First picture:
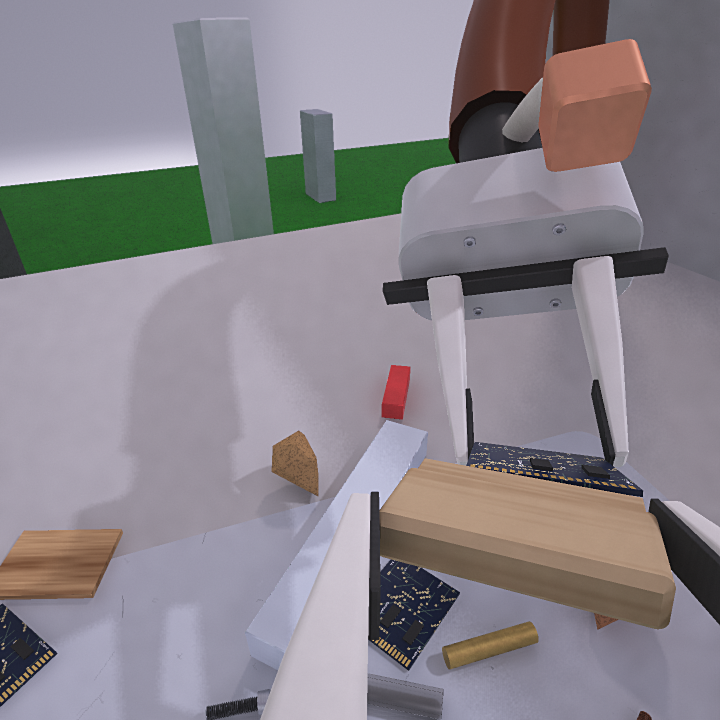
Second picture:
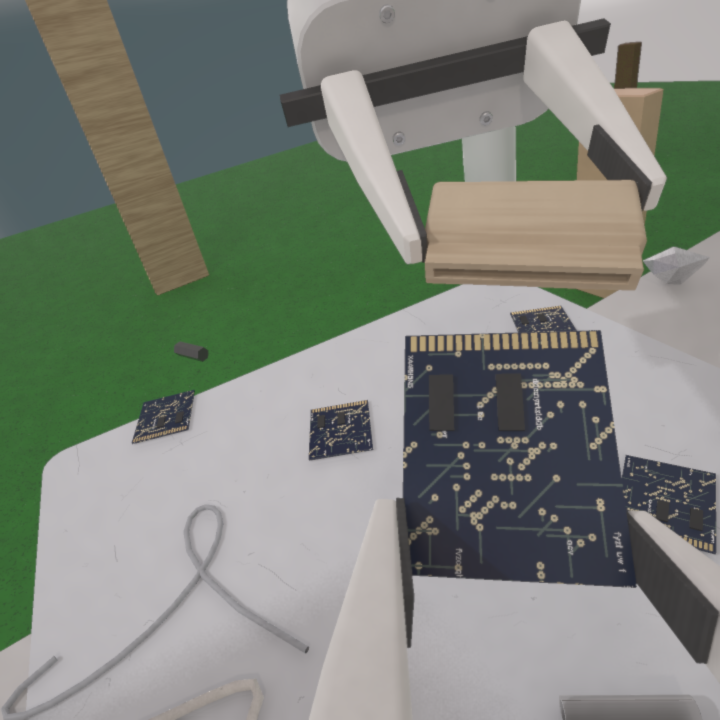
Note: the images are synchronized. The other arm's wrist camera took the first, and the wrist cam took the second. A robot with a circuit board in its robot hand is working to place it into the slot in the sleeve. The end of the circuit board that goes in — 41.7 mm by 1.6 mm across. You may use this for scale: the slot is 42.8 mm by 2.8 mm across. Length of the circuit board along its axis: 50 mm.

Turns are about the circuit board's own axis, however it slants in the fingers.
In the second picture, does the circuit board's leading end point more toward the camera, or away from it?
Away
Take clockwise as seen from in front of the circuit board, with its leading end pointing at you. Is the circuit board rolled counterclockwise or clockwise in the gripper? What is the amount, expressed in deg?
Clockwise, 10°
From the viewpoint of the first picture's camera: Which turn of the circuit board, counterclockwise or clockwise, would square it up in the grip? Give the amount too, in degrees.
Counterclockwise, 10°
